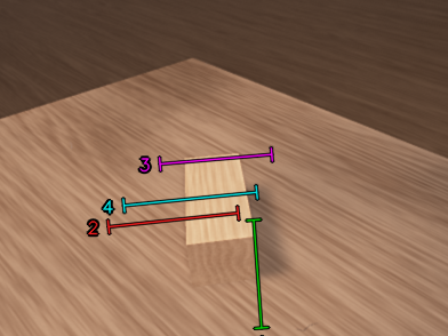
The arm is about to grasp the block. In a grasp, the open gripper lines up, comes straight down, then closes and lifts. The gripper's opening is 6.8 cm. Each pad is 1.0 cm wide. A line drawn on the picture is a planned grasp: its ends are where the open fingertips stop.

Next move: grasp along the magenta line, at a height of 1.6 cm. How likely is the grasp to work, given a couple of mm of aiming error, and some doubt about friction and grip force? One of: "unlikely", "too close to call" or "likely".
unlikely
